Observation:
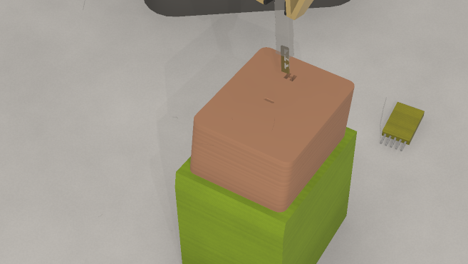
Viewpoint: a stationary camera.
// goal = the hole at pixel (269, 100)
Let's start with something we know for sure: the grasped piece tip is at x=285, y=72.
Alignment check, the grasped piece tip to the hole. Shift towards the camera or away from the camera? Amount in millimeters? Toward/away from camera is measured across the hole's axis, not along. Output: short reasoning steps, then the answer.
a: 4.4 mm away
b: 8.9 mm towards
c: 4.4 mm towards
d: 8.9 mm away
Tip at x=285, y=72, hole at x=269, y=100
Gap along the axis ≈ 7.2 mm
Pushed straight in, it lands at x=283, y=87
Its miss has a component of 14.9 px away from the camera
Scale that way ≈ 1.67 px/mm
Offset = 14.9 / 1.67 = 8.9 mm
Answer: b

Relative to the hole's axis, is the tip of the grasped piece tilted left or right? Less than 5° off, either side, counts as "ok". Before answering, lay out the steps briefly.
Tip at x=285, y=72
20 mm back along its center line: x=284, y=23
If it were straight, that would be at x=291, y=28
The difference has a component of 8.3 px left
At about 2.77 px/mm, that's 8.3 / 2.77 = 3.0 mm
Its tail end leans asin(3.0 / 20) = 9° that way, so its tip points right
Answer: right

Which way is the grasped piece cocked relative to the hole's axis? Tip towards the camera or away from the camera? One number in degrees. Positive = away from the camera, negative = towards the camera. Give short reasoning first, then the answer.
Tip at x=285, y=72
20 mm back along its center line: x=284, y=23
If it were straight, that would be at x=291, y=28
The difference has a component of 4.8 px away from the camera
At about 1.61 px/mm, that's 4.8 / 1.61 = 3.0 mm
Its tail end leans asin(3.0 / 20) = 9° that way, so its tip points towards the camera
Answer: -9

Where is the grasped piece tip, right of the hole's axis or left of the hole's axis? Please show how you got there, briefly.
Tip at x=285, y=72, hole at x=269, y=100
Gap along the axis ≈ 7.2 mm
Pushed straight in, it lands at x=283, y=87
Its miss has a component of 12.2 px right
Scale that way ≈ 2.67 px/mm
Offset = 12.2 / 2.67 = 4.6 mm
Answer: right
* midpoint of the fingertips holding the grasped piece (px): x=279, y=7
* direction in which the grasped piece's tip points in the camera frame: [0.04, 0.82, 0.57]
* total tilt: 12°
